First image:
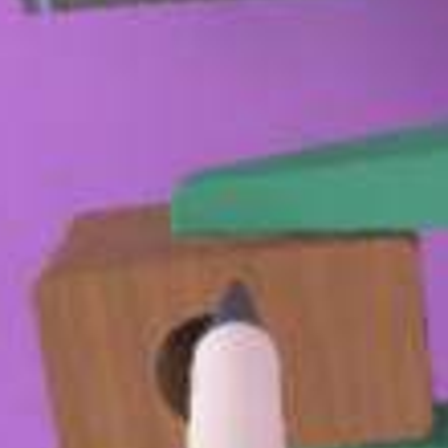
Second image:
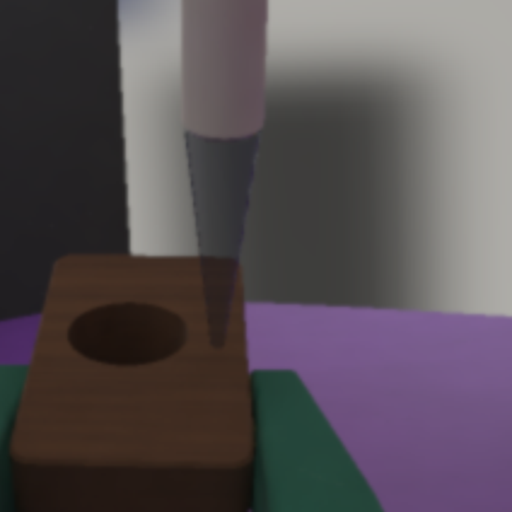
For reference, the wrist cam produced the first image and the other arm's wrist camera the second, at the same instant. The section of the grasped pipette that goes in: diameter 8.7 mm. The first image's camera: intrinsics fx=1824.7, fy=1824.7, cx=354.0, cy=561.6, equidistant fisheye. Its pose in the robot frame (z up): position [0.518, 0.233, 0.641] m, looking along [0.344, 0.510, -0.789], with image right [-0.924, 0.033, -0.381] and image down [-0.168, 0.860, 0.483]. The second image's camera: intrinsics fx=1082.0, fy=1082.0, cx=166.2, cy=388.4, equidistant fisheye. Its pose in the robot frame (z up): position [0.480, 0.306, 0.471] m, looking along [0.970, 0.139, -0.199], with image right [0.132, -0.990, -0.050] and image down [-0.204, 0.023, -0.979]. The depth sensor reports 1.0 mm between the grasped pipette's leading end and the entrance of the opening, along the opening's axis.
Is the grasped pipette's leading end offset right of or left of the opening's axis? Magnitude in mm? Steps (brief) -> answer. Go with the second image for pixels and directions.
Tip at [217, 344], opening at [127, 332]
Gap along the axis ≈ 1.0 mm
Pushed straight in, it lands at [217, 351]
Its miss has a component of 89.4 px right
Scale that way ≈ 7.68 px/mm
Offset = 89.4 / 7.68 = 11.6 mm
So: Right, 11.6 mm

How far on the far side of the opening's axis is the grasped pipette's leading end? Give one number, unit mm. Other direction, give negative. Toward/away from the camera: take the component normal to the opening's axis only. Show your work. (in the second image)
The second image: tip at [217, 344], opening at [127, 332]
The first image: tip at [236, 284], opening at [216, 372]
Let g be the gap along the axis, d the offset away from the second image's camera, and s the offset to the right in the second image
s ≈ 11.6 mm
In the second image it looks -1.8 mm out along the axis: 0.85 g + 0.52 d - 0.02 s = -1.8
In the first image it looks 0.0 mm across the axis (right is positive): -0.93 d - 0.36 s = 0.0
Solving: g = 0.9 mm, d = -4.5 mm
So: -4.5

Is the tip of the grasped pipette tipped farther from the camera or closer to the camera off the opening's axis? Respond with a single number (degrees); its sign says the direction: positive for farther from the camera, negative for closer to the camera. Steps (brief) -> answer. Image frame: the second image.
If it were straight, the grasped pipette would be seen about 58° from end-on
It's seen about 54° from end-on
Its back end leans 58 - 54 = 4° closer to the camera, so its tip points farther from the camera
So: 4
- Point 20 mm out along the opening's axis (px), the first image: [204, 427]
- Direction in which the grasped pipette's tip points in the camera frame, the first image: [-0.06, -0.42, 0.90]
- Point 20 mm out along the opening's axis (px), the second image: [125, 193]
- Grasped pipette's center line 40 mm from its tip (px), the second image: [224, 47]
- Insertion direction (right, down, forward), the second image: [0.00, 0.83, 0.56]
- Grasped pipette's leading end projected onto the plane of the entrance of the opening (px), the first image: [237, 282]
